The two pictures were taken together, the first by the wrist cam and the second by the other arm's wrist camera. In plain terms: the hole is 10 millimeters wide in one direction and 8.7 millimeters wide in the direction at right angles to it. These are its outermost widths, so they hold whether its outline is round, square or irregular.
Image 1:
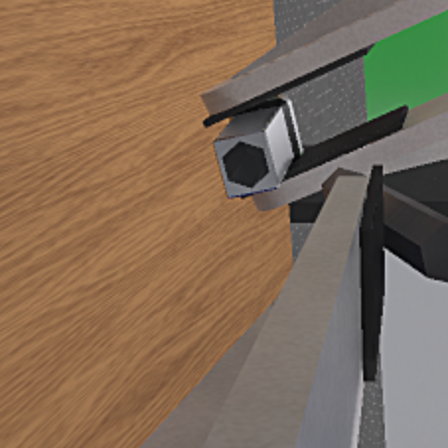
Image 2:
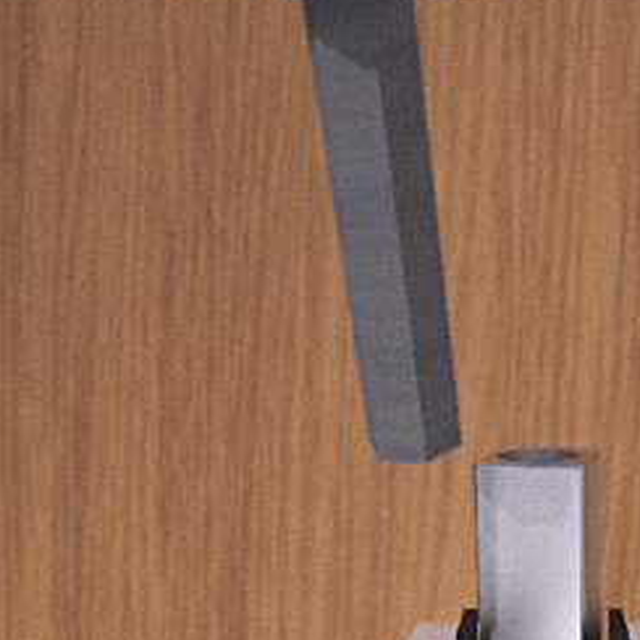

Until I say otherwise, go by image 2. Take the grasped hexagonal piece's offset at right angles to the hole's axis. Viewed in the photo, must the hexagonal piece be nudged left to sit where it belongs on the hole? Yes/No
No
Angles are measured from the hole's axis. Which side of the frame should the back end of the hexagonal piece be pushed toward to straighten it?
Right
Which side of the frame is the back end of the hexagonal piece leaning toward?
Left
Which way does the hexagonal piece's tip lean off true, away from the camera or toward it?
Away
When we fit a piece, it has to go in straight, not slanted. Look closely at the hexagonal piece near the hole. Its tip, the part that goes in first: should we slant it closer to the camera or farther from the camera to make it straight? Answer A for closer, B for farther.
A
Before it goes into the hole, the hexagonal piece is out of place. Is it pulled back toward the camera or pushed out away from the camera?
Pulled back
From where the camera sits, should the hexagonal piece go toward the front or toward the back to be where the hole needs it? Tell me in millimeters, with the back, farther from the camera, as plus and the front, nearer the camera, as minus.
+16.0 mm
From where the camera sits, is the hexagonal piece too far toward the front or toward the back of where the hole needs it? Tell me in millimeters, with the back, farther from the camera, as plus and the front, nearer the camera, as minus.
-16.0 mm
